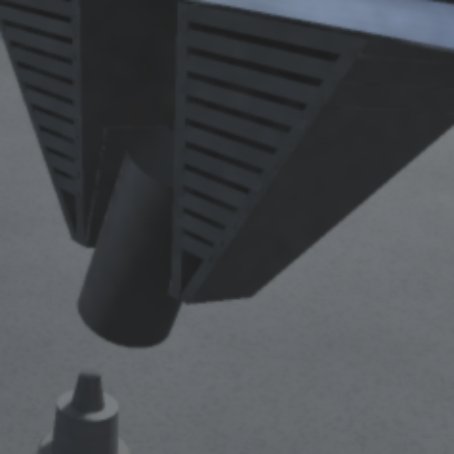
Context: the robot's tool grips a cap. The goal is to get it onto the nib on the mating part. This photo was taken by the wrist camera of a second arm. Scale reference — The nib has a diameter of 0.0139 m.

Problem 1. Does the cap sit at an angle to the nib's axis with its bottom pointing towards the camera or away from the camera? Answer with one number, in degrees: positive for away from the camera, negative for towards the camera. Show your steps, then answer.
If it were straight, the cap would be seen about 65° from end-on
It's seen about 51° from end-on
Its rear end leans 65 - 51 = 14° towards the camera, so its bottom points away from the camera
=> 14
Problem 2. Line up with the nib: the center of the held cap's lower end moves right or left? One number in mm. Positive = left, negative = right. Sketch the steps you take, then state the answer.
Bottom at [124, 315], nib at [90, 373]
Gap along the axis ≈ 13.4 mm
Pushed straight on, it lands at [119, 375]
Its miss has a component of 29.2 px right
Scale that way ≈ 4.99 px/mm
Offset = 29.2 / 4.99 = 5.9 mm
=> 5.9
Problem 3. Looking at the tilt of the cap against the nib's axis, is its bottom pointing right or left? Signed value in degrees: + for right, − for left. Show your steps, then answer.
Bottom at [124, 315]
30 mm back along its center line: [169, 191]
If it were straight, that would be at [136, 168]
The difference has a component of 33.6 px right
At about 5.55 px/mm, that's 33.6 / 5.55 = 6.1 mm
Its rear end leans asin(6.1 / 30) = 12° that way, so its bottom points left
=> -12
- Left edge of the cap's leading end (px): [77, 303]
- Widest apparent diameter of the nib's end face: 21 px
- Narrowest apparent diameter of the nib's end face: 10 px
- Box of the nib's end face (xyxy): [79, 368, 100, 378]
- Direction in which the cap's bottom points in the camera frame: [-0.20, 0.78, 0.60]
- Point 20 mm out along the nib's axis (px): [96, 282]
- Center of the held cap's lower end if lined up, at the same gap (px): [94, 313]
